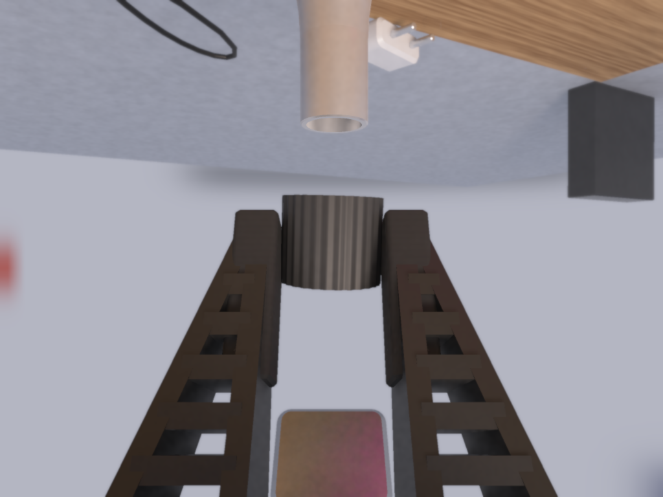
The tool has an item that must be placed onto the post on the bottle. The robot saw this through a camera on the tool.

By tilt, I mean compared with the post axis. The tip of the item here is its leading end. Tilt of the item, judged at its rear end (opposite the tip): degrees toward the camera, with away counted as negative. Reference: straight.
-4°

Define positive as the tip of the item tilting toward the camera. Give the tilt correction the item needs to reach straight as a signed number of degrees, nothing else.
-4

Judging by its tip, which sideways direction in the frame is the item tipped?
Right

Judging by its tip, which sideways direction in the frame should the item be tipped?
Left
